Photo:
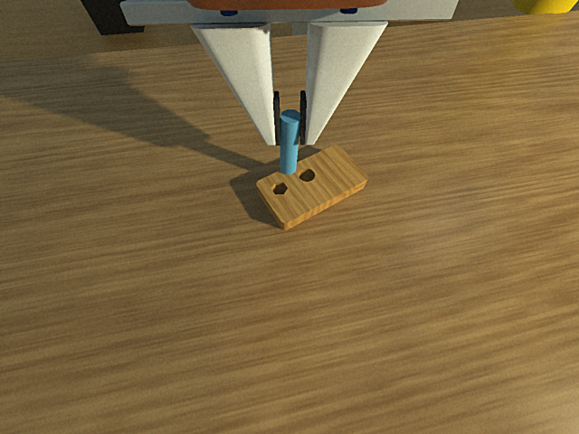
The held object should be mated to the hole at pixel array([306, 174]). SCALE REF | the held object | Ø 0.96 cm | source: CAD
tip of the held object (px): (288, 168)
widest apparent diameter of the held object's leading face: 16 px
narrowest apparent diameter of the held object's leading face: 12 px
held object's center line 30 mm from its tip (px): (290, 127)
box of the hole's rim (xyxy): [298, 168, 315, 181]
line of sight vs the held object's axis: 40°
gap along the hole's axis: 0.3 mm
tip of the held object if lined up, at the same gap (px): (306, 174)
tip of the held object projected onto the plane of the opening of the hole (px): (288, 168)
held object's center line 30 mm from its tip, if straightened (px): (288, 127)
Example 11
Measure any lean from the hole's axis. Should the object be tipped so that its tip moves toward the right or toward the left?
Its tip should move toward the right.
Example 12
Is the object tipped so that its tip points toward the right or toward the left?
Its tip points toward the left.
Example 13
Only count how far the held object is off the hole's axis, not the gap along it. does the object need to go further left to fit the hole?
no
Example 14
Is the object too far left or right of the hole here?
left
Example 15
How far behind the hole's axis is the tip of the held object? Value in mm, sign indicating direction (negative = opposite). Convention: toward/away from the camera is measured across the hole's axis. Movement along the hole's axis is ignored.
3.9
